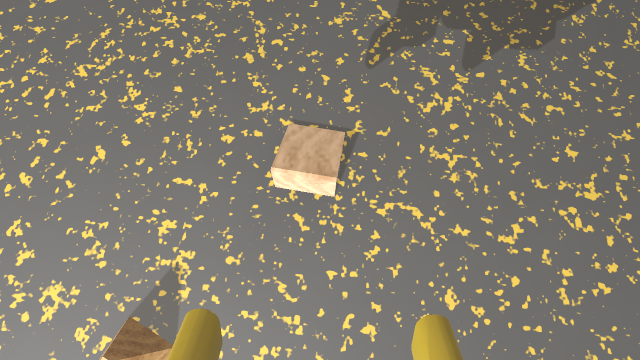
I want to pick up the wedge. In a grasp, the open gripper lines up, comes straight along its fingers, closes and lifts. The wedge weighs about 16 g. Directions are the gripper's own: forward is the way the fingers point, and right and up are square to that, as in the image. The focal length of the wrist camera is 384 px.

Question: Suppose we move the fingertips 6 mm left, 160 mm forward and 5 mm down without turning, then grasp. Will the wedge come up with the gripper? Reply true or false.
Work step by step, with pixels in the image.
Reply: Open fingertips: (271, 135) and (353, 137)
Their height above the table: 7 mm
Way in: clear.
The fingers overlap it by 41 mm from their tips.
Width at the pads: 42 mm
Once gripped, the pads press on it head-on.
Weight: about 16 g
Center of mass: (309, 162)
The pads can hold that.
Answer: true

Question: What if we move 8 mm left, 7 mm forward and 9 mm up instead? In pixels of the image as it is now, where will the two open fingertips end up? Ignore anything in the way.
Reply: (196, 288) and (383, 292)

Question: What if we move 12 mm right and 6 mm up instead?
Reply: (264, 314) and (460, 319)

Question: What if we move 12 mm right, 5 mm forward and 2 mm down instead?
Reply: (267, 320) and (448, 325)

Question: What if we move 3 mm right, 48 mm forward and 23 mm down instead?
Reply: (260, 273) and (388, 277)

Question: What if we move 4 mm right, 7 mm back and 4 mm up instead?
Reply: (227, 340) and (433, 345)
